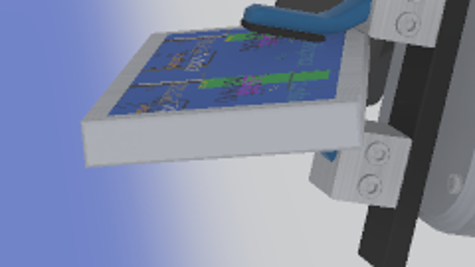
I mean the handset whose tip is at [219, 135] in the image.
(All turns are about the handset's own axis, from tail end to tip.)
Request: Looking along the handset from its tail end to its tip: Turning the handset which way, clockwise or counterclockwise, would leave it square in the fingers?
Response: counterclockwise

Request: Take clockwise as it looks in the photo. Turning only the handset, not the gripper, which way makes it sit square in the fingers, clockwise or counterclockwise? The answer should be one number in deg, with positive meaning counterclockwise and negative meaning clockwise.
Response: -17

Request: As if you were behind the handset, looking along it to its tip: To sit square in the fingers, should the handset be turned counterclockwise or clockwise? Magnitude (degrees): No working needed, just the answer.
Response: 17 deg counterclockwise
